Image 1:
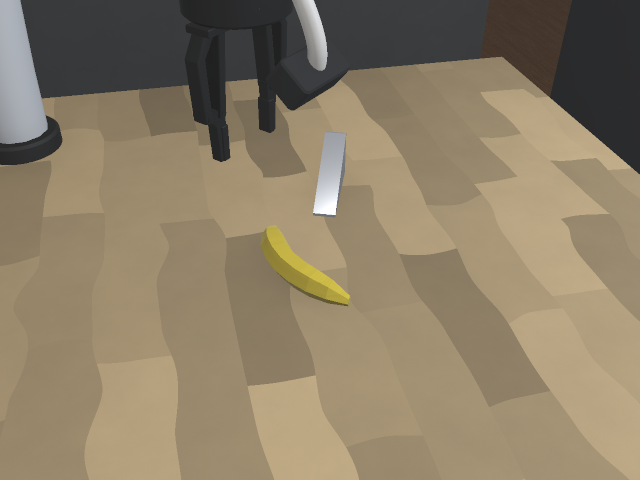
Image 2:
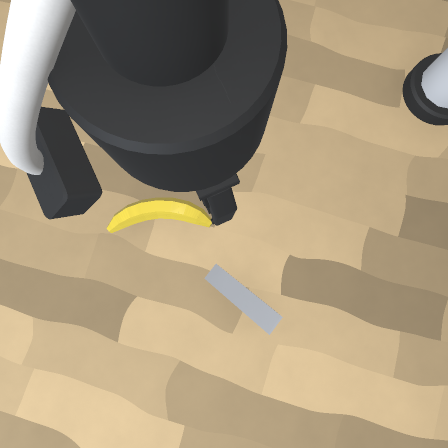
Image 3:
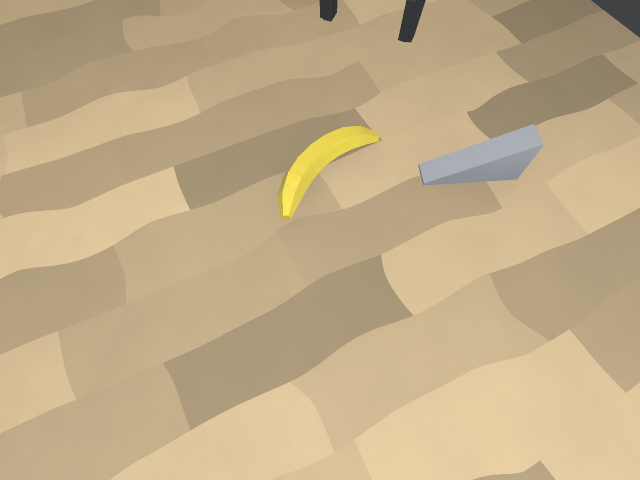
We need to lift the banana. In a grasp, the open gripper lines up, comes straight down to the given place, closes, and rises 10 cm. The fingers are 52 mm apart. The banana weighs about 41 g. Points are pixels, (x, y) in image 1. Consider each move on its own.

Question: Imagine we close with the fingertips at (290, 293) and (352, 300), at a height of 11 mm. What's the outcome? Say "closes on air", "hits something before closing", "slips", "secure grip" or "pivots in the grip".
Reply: slips

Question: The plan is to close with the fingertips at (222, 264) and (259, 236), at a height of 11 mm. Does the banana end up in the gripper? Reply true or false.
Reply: false
